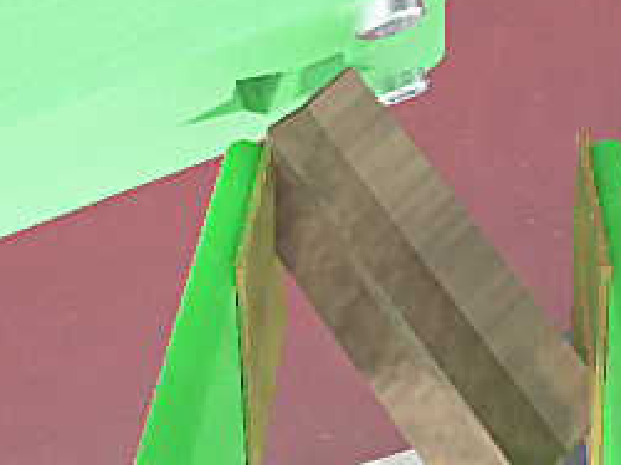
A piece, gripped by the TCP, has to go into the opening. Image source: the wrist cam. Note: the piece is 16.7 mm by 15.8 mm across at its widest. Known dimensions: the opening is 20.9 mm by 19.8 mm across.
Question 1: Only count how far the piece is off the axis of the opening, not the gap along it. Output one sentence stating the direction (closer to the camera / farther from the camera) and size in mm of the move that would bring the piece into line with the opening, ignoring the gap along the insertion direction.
Move it 4 mm closer to the camera.

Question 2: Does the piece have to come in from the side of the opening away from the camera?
Yes

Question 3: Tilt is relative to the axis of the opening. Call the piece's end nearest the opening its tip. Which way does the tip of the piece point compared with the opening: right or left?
Left
